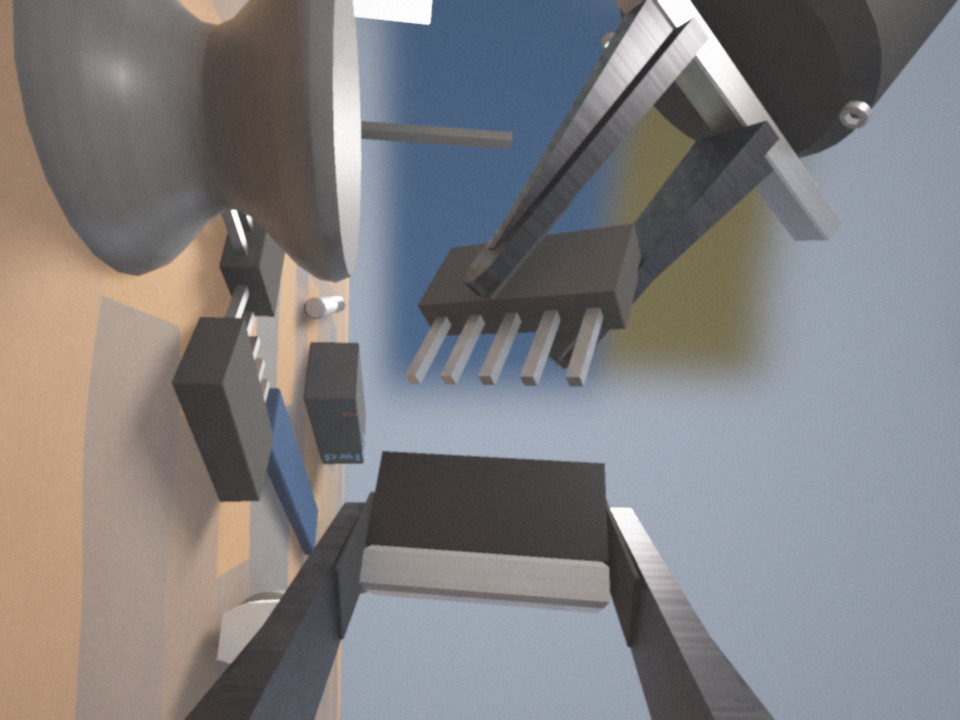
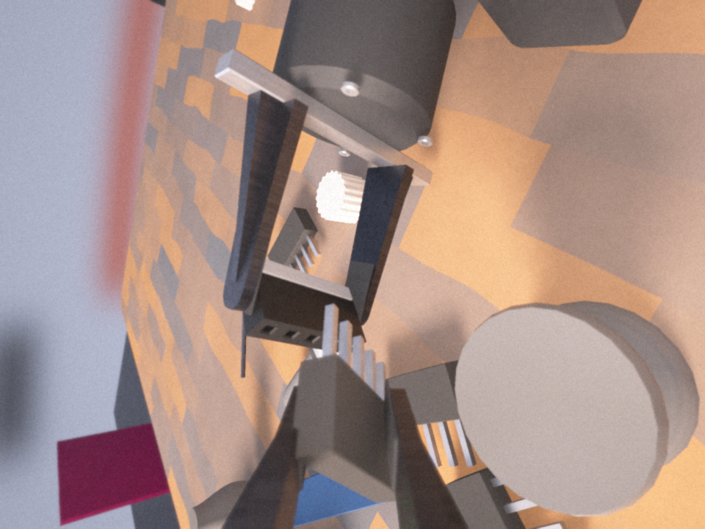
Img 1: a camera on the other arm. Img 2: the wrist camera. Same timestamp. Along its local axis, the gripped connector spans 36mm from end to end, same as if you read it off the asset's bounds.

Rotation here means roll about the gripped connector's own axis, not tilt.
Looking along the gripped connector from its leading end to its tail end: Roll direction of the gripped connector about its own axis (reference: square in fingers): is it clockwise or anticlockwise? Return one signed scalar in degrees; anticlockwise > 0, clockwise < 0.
-26
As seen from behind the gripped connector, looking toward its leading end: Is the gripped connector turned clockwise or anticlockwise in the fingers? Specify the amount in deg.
Anticlockwise, 26 degrees
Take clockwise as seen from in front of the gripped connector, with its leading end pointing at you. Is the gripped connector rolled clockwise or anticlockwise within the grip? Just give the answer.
Clockwise
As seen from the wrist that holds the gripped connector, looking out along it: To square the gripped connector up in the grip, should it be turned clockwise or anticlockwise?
Clockwise
